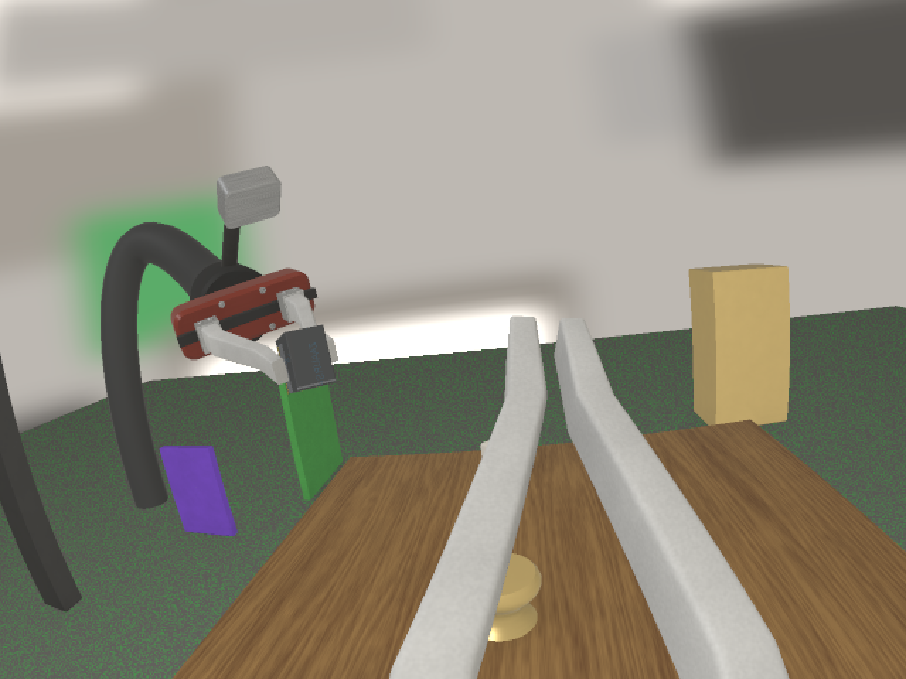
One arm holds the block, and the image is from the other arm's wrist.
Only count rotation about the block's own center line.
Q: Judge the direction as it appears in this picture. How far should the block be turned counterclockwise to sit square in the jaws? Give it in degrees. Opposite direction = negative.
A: 9.2
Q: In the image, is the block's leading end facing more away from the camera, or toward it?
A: Toward
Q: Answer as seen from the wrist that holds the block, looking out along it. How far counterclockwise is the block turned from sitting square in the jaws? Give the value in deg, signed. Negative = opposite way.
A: 9.2
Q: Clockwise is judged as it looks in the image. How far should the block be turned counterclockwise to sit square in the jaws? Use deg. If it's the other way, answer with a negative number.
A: 9.2
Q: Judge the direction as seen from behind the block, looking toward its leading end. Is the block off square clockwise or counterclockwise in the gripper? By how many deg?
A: 9.2° counterclockwise
